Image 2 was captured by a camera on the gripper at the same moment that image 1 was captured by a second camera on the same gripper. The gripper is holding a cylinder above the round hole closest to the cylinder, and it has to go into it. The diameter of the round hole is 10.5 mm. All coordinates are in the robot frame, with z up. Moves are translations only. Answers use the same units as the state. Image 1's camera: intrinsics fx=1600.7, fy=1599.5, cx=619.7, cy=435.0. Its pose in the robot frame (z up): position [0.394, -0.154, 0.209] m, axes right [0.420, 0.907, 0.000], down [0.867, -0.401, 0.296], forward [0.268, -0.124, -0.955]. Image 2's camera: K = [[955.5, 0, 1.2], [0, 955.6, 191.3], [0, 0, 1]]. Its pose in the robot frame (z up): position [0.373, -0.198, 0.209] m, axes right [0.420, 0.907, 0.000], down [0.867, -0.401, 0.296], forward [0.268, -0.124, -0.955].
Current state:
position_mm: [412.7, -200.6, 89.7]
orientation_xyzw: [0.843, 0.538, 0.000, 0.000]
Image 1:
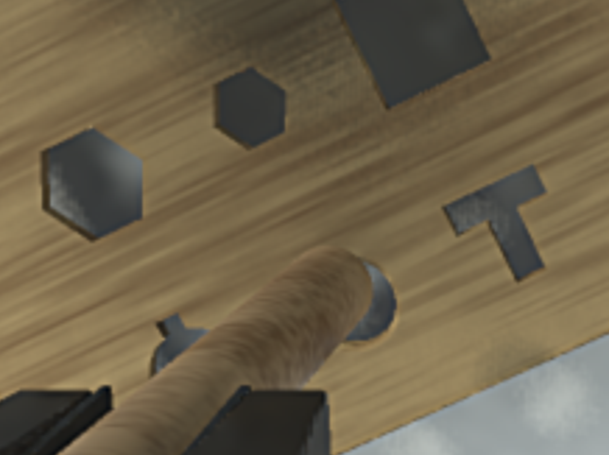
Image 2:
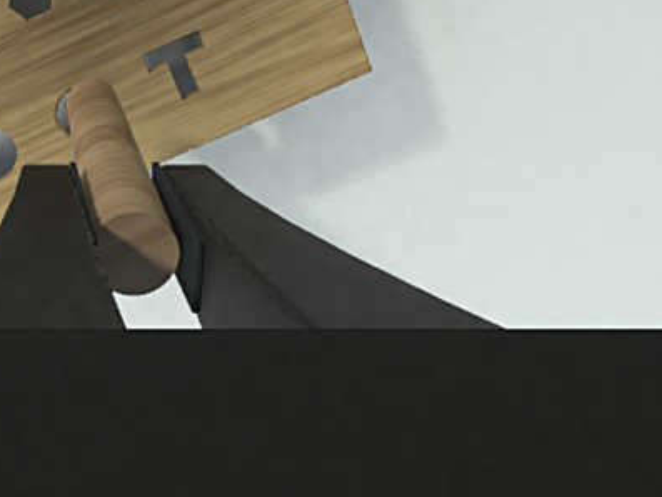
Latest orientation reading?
[0.843, 0.538, 0.000, 0.000]

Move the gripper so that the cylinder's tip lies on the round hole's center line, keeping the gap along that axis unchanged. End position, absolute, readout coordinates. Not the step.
[417.3, -203.1, 89.7]

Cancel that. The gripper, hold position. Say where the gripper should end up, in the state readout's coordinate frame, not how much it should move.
[412.7, -200.6, 89.7]
